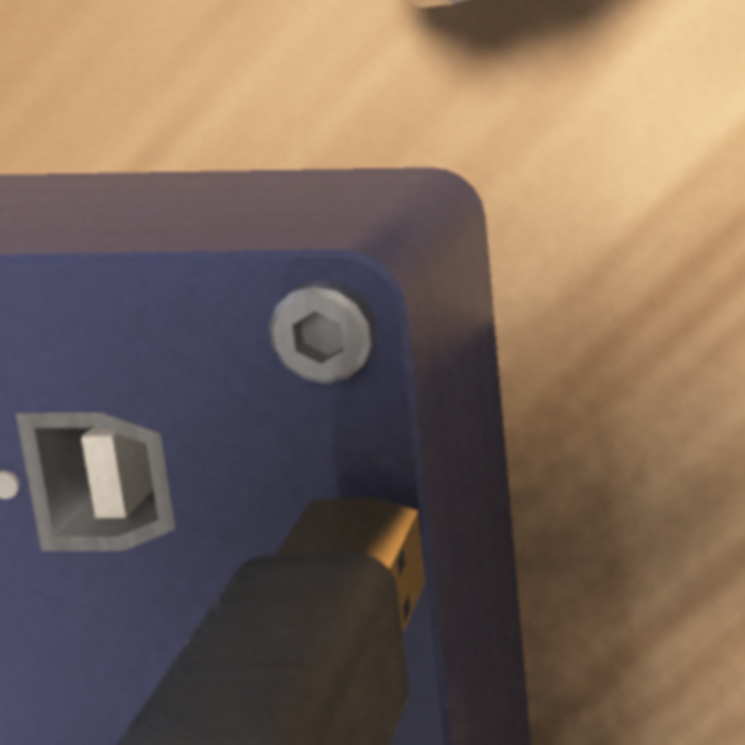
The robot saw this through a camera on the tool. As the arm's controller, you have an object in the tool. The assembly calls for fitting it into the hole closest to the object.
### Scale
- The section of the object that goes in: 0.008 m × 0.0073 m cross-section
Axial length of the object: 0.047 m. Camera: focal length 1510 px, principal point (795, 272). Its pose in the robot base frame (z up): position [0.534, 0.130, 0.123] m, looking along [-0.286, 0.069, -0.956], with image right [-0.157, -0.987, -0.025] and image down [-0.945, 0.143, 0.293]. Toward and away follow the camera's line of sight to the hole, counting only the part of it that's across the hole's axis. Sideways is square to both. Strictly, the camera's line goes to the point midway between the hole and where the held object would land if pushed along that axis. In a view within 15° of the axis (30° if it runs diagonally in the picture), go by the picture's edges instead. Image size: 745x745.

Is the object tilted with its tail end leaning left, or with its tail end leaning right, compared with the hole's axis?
right
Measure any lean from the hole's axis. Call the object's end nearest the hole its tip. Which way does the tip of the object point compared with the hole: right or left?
Left
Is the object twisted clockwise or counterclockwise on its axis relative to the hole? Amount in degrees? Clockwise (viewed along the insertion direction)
0°
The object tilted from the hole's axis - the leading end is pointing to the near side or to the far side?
far side
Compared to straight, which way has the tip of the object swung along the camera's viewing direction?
Away from the camera
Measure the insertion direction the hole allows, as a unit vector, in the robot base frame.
[0.00, 0.00, -1.00]
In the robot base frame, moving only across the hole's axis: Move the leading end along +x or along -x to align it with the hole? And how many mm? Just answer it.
7 mm +x
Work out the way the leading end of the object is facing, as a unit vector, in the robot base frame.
[0.01, 0.05, -1.00]
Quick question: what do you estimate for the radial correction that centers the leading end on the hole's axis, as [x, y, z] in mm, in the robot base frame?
[6.9, 19.1, 0.0]
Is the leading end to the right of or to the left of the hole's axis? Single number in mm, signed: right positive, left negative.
17
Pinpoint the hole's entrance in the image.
(98, 482)
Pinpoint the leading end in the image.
(370, 547)
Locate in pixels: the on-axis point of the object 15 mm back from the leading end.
(310, 661)
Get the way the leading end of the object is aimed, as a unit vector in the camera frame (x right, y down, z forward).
[-0.02, -0.29, 0.96]
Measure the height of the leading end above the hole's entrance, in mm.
2
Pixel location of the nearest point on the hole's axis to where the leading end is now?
(84, 495)
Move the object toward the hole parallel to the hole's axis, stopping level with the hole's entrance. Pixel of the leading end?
(378, 533)
